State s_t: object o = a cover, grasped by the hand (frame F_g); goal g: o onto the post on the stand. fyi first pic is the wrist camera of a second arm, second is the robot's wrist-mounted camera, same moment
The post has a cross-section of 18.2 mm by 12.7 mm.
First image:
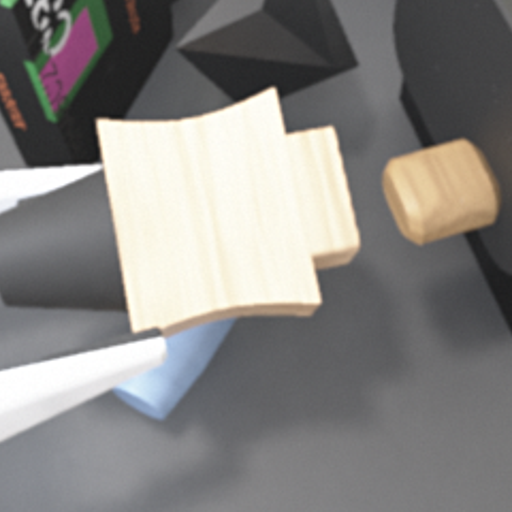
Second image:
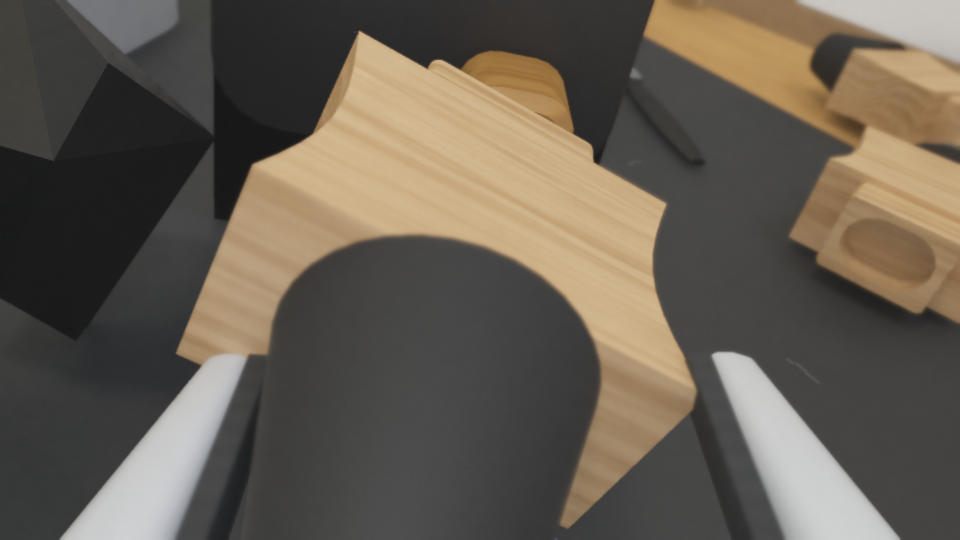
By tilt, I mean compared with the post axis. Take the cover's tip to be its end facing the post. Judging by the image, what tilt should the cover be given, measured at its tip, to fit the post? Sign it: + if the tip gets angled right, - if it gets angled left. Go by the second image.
-5°
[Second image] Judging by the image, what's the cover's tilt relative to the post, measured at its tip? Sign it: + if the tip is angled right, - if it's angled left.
5°
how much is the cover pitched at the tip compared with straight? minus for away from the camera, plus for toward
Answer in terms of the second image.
-2°
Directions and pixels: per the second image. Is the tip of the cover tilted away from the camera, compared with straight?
Yes
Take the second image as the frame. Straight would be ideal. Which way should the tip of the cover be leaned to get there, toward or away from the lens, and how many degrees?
Toward the lens, 2°
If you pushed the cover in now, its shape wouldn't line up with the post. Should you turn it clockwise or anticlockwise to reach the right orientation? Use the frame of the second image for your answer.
Turn it anticlockwise.
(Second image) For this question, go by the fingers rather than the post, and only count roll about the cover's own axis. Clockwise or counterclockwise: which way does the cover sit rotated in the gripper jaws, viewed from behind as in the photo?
Clockwise
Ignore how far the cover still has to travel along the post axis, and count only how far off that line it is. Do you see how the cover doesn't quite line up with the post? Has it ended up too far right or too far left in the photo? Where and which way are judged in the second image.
It's ended up too far left.
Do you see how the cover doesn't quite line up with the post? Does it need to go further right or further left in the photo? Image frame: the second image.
It needs to go further right.
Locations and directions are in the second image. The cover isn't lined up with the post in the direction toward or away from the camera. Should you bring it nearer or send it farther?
Farther
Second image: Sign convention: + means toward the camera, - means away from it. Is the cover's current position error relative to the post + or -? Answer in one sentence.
The error is +.
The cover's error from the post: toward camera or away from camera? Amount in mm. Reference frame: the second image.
Toward camera, 1.6 mm.
